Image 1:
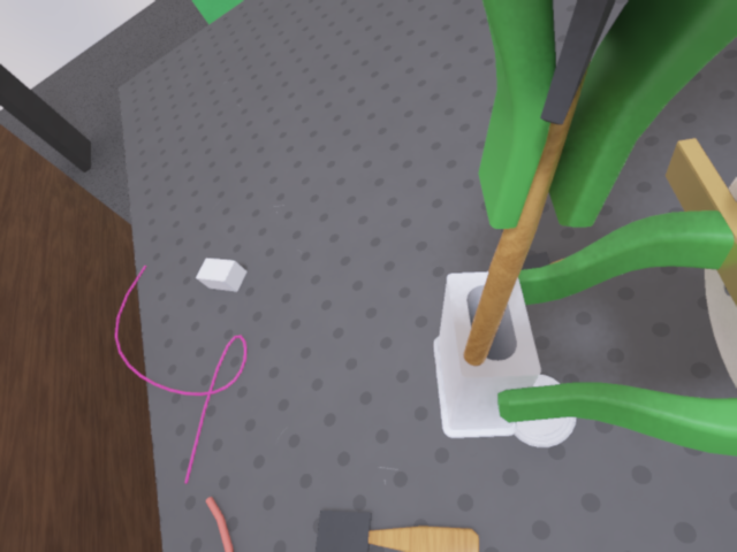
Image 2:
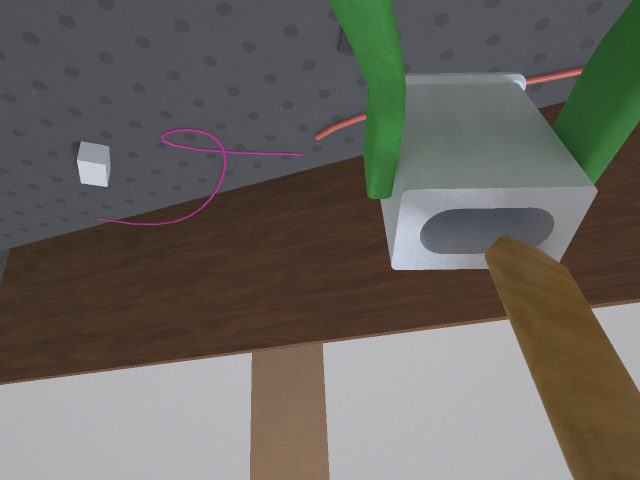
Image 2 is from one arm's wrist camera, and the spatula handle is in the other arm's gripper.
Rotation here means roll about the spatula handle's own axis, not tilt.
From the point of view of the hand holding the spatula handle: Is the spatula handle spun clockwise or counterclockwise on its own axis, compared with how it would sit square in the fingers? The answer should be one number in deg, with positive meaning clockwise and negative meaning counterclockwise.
28
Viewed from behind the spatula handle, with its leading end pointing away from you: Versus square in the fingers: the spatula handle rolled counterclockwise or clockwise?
Clockwise
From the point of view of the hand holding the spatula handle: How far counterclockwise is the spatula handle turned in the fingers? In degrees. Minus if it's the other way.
-28
